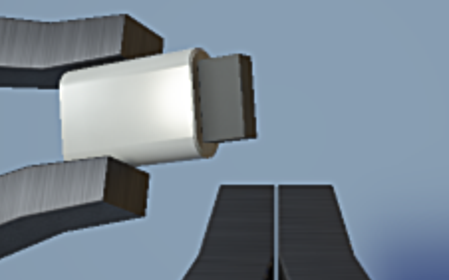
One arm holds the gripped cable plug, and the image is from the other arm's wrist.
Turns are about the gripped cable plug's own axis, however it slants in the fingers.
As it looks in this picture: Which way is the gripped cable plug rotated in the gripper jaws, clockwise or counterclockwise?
Counterclockwise

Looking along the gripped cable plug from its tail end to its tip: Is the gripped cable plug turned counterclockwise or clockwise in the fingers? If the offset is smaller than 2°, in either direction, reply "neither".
Clockwise

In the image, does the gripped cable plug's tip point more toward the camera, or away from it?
Toward

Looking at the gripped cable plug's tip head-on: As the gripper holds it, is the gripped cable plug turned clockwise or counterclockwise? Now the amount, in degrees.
Counterclockwise, 15.1°

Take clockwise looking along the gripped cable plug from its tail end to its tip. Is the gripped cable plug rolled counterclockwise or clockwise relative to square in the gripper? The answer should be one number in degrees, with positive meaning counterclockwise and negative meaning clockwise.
-15.1
